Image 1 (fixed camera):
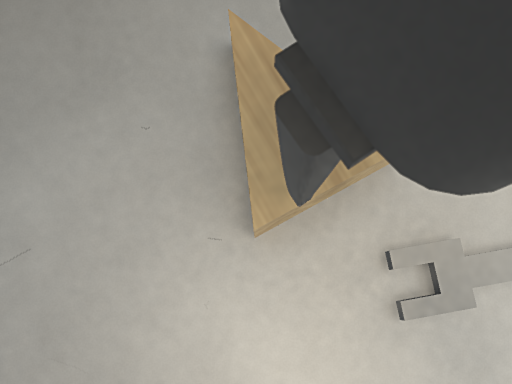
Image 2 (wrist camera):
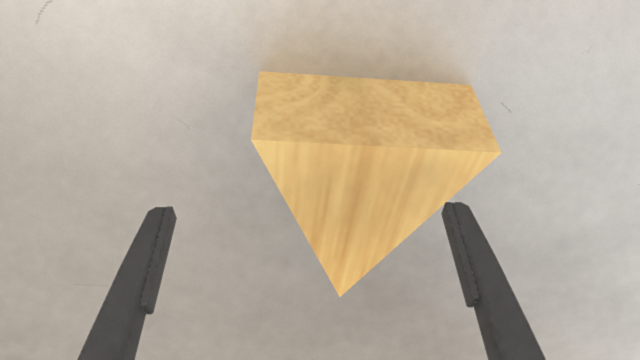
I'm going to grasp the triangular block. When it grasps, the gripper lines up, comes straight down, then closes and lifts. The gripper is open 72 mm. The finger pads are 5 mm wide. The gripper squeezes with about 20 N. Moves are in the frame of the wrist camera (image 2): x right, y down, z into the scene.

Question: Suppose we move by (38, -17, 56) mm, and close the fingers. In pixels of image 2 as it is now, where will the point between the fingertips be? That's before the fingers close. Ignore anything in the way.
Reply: (407, 158)

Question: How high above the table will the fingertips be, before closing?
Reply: 9 mm

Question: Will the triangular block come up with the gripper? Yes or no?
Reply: No

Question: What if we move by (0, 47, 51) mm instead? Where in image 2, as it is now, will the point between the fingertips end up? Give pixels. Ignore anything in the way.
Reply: (312, 321)

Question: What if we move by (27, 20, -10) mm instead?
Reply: (420, 292)

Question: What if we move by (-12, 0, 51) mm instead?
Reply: (282, 200)

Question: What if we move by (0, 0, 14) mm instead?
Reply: (311, 206)

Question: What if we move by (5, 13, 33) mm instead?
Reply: (326, 239)

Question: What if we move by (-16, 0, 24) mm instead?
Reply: (261, 204)

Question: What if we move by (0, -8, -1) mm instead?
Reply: (309, 180)

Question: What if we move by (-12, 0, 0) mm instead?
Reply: (264, 209)
